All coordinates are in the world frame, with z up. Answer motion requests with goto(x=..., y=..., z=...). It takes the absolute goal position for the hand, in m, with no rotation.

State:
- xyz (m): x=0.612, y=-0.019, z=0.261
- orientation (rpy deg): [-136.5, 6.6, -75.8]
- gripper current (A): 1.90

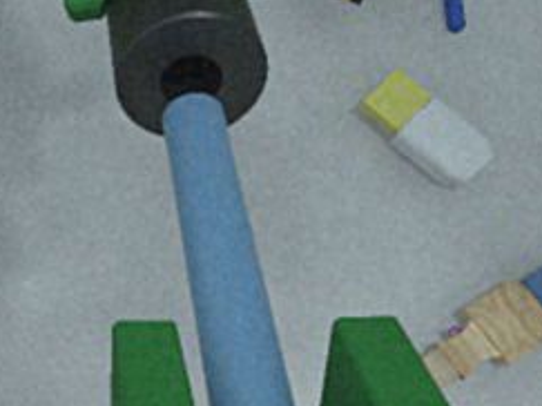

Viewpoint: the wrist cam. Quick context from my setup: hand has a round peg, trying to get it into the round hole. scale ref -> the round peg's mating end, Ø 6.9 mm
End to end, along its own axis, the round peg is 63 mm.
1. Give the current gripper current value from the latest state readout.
1.90 A
